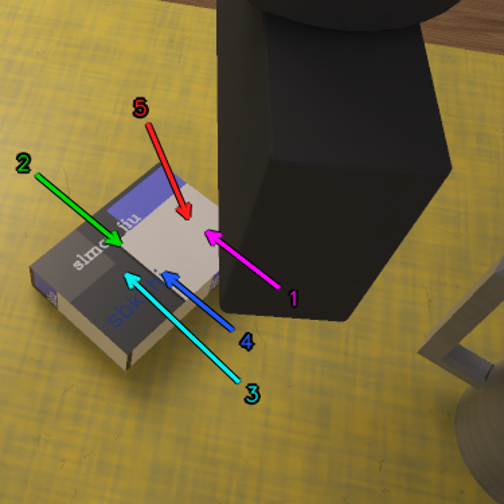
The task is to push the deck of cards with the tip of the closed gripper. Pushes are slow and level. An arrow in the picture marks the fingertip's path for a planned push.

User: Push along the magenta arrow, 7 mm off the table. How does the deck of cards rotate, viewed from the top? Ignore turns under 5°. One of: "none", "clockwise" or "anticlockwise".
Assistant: anticlockwise
